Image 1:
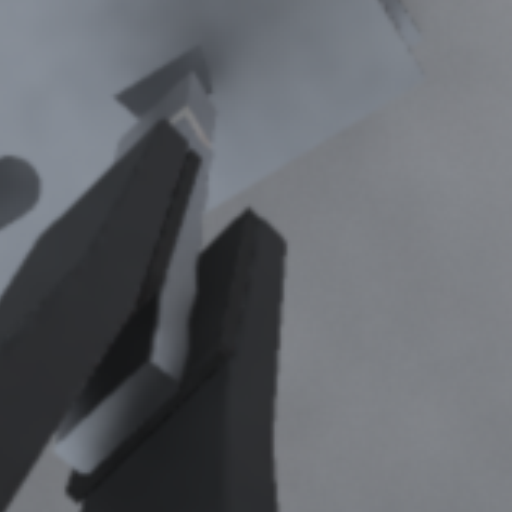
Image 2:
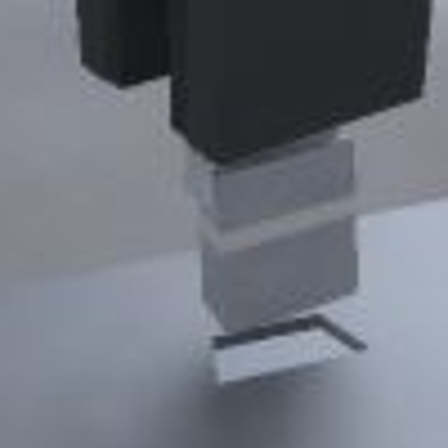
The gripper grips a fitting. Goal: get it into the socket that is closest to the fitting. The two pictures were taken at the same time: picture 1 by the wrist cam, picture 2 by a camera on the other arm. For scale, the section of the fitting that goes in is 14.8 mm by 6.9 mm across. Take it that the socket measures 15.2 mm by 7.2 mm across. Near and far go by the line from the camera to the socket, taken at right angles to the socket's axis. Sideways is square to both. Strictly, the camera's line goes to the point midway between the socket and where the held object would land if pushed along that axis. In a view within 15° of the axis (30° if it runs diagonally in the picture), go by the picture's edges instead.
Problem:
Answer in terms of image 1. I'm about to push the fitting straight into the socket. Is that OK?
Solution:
No. Tilt the fitting's rear end 7 degrees to the left and 6 degrees nearer to the camera, pivoting on its tip. Twist it 13 degrees clockwise, as seen from its rear end. Shift the fitting 2.0 mm to the left and 1.7 mm nearer to the camera. Then guide it straight in.
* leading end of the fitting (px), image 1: (173,117)
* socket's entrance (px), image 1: (169,90)
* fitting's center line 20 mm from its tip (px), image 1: (153,224)
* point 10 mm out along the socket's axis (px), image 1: (154,127)
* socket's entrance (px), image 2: (280,345)
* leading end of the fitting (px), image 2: (271,303)
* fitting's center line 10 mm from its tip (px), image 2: (267,202)
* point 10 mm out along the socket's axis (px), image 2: (282,253)
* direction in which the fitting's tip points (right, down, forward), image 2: [0.02, 0.90, 0.44]
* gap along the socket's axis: 3.0 mm
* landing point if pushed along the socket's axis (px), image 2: (271,329)
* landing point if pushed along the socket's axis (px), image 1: (177,106)
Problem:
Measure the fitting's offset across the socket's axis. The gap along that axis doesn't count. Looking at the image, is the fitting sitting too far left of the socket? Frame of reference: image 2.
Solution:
Yes
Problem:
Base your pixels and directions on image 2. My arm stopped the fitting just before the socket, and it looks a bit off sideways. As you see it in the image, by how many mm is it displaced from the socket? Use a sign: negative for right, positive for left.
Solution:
+0.9 mm
